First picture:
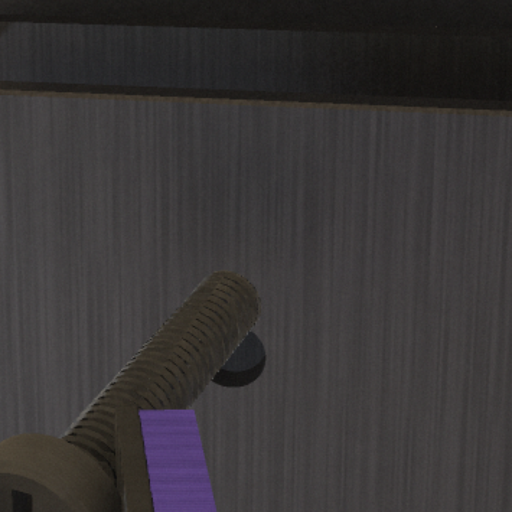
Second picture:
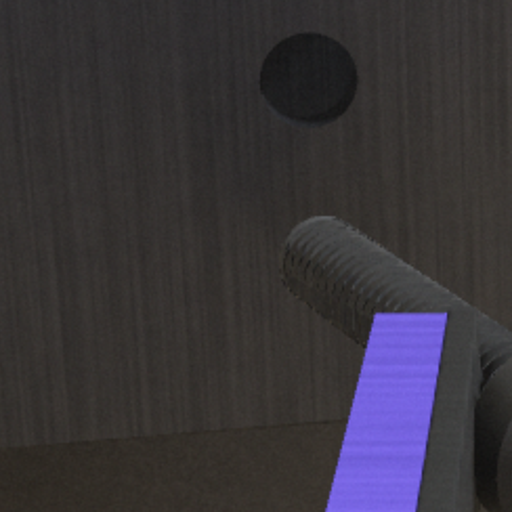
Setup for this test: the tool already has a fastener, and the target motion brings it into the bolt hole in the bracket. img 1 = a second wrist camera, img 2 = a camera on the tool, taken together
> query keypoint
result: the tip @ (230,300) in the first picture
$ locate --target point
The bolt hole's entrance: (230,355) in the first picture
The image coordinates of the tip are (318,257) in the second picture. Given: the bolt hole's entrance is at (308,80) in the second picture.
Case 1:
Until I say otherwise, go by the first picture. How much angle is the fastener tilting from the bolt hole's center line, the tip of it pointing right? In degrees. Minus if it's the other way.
15

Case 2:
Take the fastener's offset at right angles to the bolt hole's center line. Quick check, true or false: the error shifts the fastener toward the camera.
True

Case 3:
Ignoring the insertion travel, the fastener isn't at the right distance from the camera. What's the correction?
Move it farther from the camera.

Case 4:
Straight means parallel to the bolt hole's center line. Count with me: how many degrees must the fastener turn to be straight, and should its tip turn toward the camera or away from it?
3 degrees, away from the camera.

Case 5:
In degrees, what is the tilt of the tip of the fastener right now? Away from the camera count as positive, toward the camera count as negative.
-3°
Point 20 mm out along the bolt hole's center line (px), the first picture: (211,469)
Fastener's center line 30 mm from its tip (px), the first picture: (84,472)
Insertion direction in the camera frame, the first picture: [0.23, -0.24, 0.94]
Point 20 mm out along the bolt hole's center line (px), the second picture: (341,157)
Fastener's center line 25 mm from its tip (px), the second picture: (481,374)
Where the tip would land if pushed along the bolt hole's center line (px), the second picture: (306,219)
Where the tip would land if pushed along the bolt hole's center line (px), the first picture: (237,260)
